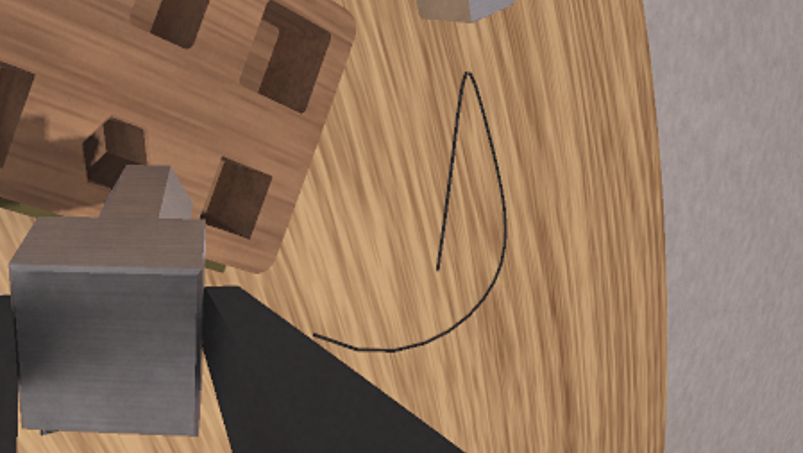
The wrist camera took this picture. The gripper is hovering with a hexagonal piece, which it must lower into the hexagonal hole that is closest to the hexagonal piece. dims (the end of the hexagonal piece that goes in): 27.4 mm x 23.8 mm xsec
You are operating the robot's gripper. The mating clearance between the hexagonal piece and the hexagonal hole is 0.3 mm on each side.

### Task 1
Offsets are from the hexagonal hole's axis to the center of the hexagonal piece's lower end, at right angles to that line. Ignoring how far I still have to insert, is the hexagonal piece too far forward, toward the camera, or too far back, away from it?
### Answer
It's too far forward.
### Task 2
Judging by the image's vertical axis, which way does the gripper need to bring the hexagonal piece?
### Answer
Up
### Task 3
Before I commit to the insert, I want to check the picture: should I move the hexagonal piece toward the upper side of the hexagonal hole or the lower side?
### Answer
Move it toward the upper side in the picture.
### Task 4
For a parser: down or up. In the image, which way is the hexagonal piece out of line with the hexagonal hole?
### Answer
down
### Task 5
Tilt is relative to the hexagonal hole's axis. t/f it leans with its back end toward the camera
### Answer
true
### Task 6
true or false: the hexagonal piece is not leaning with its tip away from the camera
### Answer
false
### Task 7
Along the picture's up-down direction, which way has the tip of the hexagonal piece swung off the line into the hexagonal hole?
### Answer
Upward
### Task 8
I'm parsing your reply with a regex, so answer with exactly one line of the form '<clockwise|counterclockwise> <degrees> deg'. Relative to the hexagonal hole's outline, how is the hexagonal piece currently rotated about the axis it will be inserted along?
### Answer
counterclockwise 24 deg
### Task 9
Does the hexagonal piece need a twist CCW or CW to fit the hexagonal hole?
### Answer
It needs a 24° twist CW.
